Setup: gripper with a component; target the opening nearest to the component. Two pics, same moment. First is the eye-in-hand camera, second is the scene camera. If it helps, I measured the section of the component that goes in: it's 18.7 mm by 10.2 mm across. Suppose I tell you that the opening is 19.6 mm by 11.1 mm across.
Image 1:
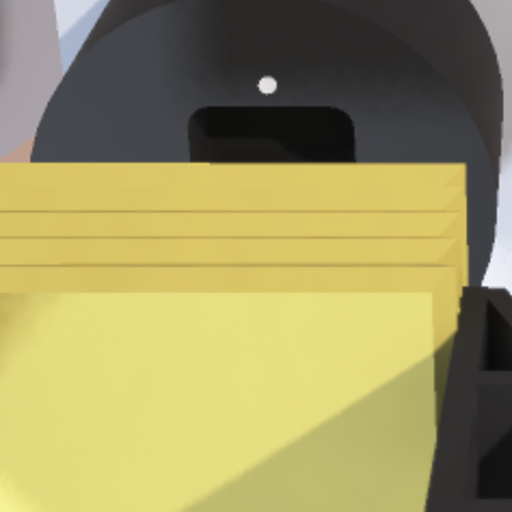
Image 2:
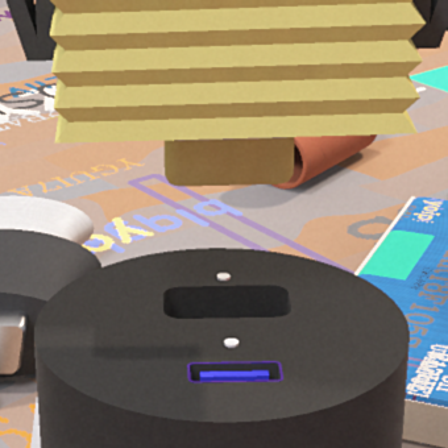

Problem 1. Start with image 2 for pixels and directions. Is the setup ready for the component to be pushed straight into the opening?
Yes. It's lined up and straight, so push it straight in.

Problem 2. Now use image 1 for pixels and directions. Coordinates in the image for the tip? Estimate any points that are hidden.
(244, 242)

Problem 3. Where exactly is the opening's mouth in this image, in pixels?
(272, 149)

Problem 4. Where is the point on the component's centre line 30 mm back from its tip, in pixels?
(194, 402)

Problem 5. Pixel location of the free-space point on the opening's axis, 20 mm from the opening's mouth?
(246, 231)

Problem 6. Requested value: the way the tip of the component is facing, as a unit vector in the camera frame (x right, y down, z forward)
[-0.01, -0.42, 0.91]

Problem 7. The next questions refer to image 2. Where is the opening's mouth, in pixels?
(226, 301)

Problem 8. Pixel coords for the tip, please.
(227, 172)

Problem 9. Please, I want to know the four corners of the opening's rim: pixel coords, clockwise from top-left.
(162, 287), (286, 284), (293, 316), (163, 319)

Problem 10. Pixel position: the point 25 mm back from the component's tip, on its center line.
(229, 7)

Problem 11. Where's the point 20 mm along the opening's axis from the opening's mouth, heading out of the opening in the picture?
(227, 181)

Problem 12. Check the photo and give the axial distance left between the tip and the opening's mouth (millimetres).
21.6 mm

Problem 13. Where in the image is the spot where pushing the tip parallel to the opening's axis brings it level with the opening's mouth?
(226, 302)

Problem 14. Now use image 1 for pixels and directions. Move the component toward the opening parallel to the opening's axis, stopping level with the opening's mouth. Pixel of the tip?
(272, 152)

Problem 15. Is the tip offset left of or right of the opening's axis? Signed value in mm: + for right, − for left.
+0.2
